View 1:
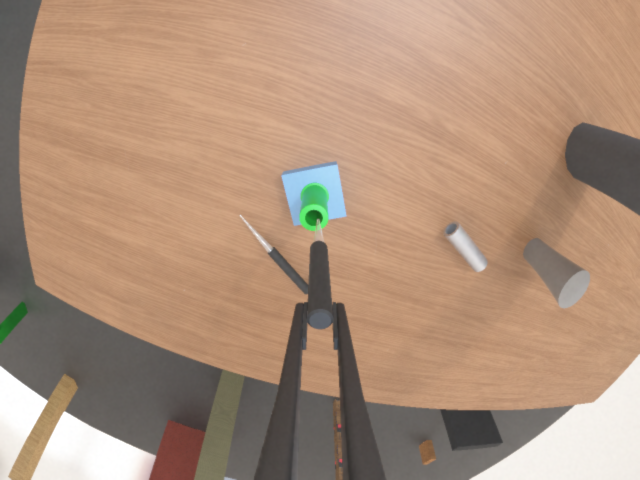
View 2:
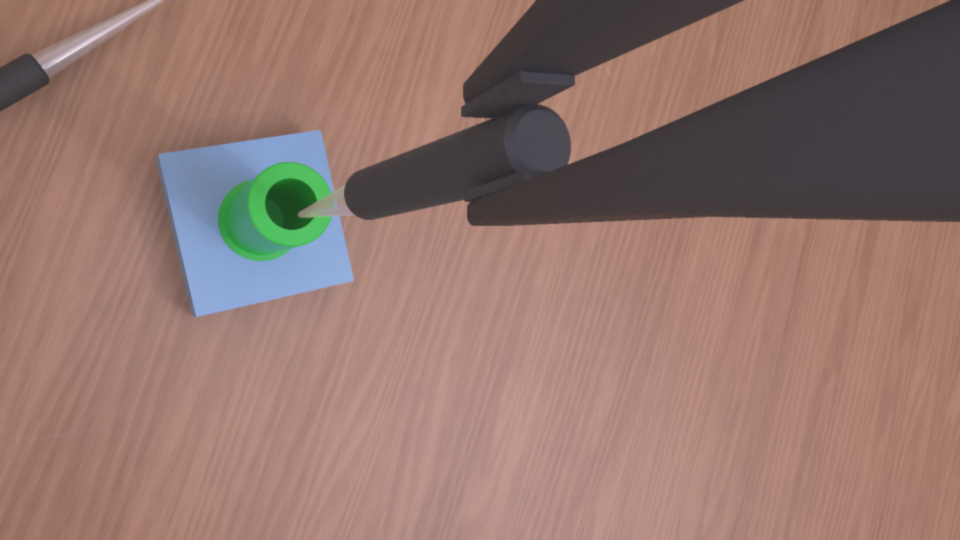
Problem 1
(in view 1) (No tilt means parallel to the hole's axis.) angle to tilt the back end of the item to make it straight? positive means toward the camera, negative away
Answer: -4°
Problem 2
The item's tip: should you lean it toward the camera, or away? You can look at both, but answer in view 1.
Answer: toward
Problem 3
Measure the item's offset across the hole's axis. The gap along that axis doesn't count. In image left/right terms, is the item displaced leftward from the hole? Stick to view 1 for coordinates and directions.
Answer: No
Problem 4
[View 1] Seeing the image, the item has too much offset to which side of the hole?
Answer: The right
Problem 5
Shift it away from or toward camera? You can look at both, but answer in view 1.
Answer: Away
